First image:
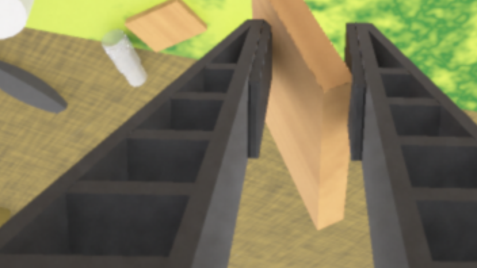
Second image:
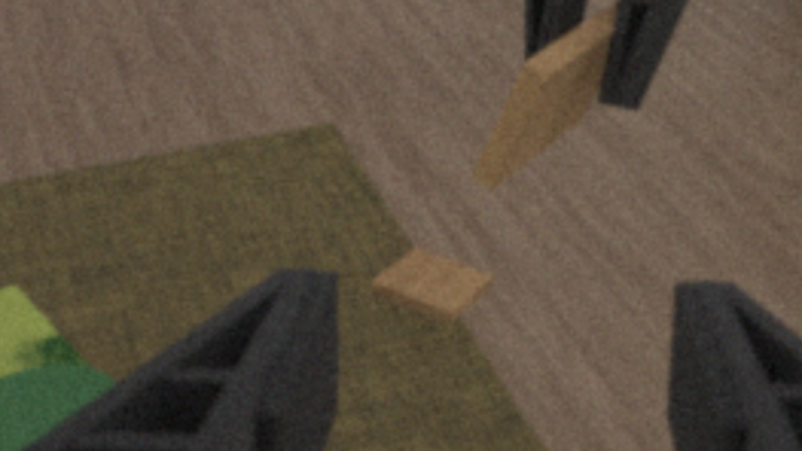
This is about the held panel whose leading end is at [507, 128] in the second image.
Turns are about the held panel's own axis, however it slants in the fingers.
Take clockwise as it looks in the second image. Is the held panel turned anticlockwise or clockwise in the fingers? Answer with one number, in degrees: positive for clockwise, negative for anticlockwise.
26
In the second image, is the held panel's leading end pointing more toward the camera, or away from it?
Toward
